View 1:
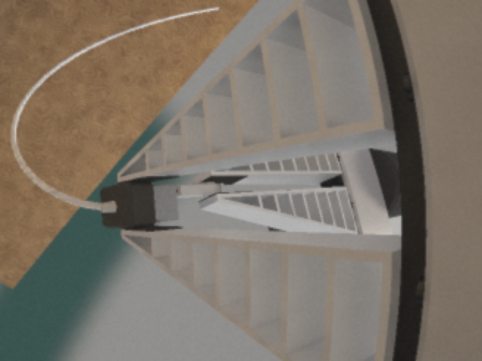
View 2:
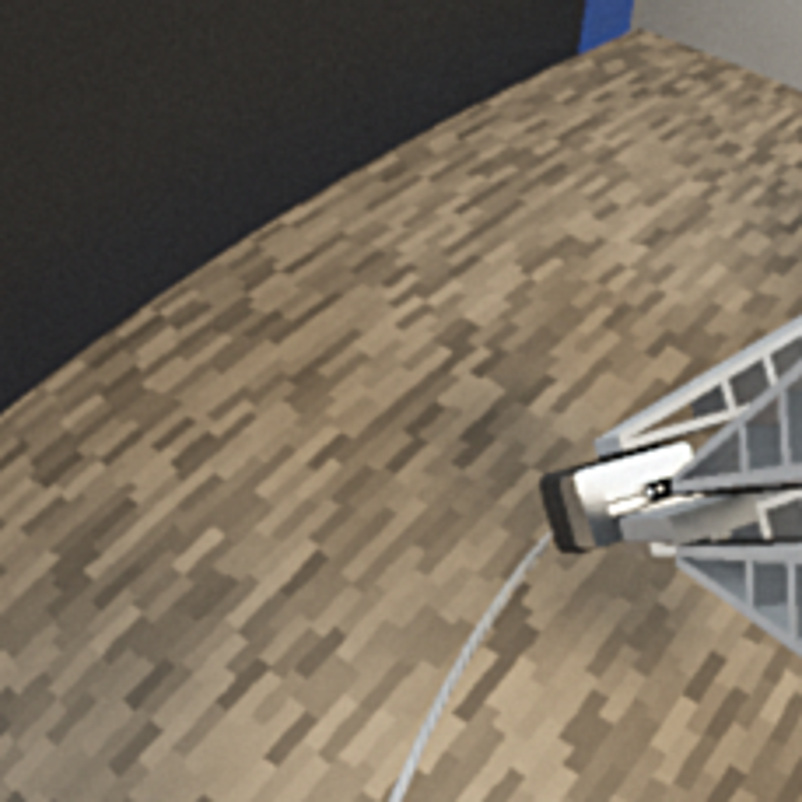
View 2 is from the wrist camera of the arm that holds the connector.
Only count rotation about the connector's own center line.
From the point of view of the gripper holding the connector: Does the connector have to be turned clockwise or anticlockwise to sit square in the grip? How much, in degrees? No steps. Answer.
12.9° clockwise
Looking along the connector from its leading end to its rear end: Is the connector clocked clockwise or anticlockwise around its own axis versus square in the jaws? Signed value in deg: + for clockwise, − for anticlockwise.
12.9
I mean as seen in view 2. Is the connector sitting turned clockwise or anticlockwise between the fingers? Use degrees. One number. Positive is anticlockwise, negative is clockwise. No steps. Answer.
12.9
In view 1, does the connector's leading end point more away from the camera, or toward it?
Toward
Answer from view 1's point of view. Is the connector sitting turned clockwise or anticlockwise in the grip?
Clockwise
